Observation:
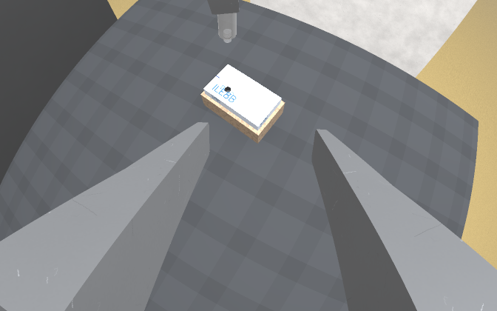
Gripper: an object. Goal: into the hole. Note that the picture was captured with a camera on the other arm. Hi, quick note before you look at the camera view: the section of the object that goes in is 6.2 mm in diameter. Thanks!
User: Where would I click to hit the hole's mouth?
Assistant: (227, 89)

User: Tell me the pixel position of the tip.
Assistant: (227, 40)

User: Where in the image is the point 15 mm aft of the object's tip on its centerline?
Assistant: (227, 25)

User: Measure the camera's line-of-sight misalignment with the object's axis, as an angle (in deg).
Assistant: 47°

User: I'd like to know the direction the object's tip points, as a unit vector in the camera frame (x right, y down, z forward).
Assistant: [-0.04, 0.43, 0.90]

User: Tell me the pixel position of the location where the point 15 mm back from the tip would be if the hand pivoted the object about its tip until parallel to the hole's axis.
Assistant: (226, 26)

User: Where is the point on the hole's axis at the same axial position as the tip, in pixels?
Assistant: (221, 46)

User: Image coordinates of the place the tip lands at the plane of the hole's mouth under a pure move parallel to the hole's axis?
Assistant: (232, 84)

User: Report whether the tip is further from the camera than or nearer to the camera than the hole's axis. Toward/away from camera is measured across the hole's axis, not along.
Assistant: further

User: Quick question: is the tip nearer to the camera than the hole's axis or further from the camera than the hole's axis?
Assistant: further

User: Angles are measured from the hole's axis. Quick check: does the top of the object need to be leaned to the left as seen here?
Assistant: Yes.

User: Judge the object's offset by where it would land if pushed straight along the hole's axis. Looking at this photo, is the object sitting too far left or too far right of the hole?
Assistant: It's sitting too far right.

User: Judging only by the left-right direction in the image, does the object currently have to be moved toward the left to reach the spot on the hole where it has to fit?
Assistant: Yes
